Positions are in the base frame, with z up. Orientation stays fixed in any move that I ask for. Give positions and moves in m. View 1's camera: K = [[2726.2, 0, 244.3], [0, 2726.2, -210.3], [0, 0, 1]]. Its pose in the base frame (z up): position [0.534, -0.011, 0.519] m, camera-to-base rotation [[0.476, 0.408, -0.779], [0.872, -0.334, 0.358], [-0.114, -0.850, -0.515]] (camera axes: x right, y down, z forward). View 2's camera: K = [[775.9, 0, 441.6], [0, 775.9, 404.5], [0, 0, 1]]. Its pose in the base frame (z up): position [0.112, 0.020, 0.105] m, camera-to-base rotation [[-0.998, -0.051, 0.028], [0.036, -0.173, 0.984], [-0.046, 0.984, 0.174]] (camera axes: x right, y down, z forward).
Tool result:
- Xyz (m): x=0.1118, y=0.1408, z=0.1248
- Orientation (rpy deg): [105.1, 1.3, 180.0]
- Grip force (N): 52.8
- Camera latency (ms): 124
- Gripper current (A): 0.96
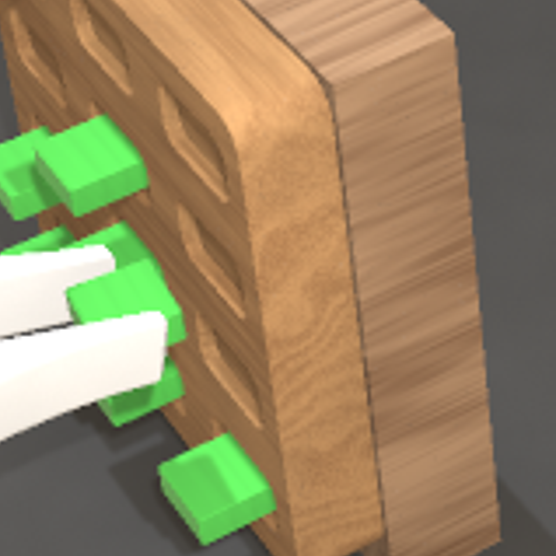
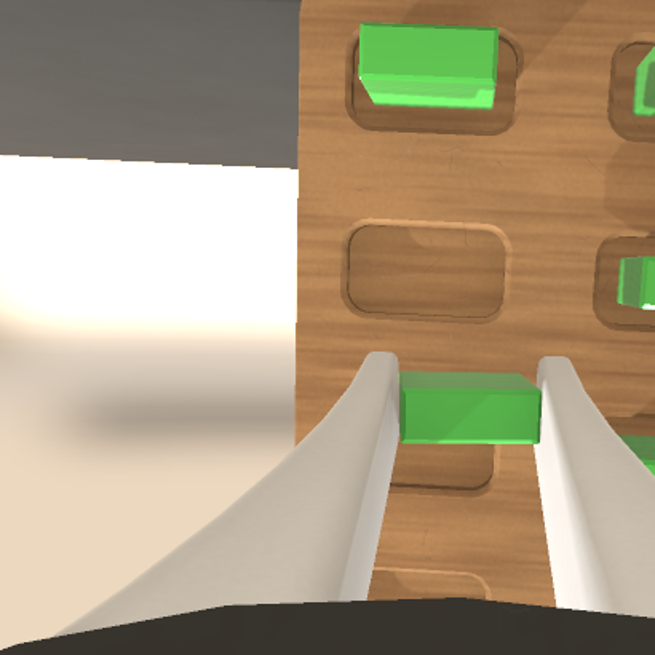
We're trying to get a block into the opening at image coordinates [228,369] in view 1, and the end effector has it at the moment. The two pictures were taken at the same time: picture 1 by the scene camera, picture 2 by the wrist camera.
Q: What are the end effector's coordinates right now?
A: x=0.1118, y=0.1408, z=0.1248
